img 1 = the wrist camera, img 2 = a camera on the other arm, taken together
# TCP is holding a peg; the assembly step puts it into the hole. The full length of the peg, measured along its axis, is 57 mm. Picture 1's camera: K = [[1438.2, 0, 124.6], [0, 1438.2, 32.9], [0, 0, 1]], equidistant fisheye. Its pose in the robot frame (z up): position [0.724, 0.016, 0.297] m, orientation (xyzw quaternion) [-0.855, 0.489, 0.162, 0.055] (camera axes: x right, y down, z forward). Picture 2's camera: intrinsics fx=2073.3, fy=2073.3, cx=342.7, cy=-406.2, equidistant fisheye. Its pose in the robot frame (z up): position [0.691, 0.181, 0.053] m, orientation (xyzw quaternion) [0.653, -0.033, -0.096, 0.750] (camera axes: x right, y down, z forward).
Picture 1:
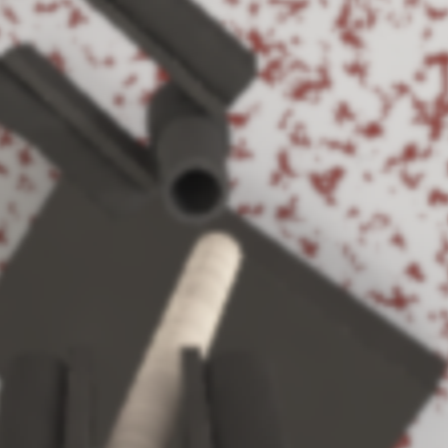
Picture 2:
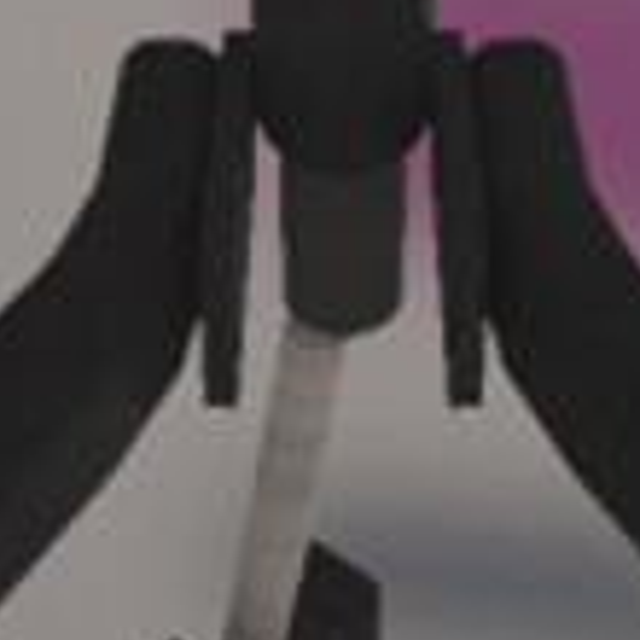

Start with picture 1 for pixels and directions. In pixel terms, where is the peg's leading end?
(217, 254)

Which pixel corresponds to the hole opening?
(196, 192)

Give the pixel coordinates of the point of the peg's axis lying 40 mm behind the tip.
(148, 421)

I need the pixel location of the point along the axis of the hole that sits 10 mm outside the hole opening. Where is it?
(199, 222)

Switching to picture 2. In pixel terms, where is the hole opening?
(343, 294)

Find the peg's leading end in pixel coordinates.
(317, 330)

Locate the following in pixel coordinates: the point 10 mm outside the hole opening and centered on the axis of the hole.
(343, 377)

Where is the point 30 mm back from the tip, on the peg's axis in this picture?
(266, 578)

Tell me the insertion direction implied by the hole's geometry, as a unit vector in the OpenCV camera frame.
[0.00, -0.87, -0.50]

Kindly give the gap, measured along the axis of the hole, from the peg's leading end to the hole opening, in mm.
9.6 mm

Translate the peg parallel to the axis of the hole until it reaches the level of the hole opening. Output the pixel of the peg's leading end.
(316, 250)

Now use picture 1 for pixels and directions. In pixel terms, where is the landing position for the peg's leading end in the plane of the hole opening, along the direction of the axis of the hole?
(212, 224)

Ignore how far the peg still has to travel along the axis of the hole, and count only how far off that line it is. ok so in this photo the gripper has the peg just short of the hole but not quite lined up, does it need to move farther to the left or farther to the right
farther to the left

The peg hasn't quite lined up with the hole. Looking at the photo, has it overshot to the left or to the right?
It has overshot to the right.

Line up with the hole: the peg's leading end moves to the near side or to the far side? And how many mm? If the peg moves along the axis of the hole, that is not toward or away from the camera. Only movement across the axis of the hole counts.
Near side, 4.7 mm

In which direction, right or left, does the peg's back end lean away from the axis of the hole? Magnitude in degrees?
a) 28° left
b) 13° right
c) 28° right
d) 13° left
d

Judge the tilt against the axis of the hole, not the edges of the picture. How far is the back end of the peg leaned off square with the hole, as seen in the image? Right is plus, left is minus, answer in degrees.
-13°

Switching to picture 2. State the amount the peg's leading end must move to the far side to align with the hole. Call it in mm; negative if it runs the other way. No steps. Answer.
-4.5

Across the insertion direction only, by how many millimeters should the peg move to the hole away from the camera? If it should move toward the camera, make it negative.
-4.5 mm

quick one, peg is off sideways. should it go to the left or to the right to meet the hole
to the right

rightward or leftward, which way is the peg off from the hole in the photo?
leftward

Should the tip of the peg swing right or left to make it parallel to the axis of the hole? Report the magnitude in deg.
Left, 9°

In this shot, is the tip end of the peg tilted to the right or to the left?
It's tilted to the right.
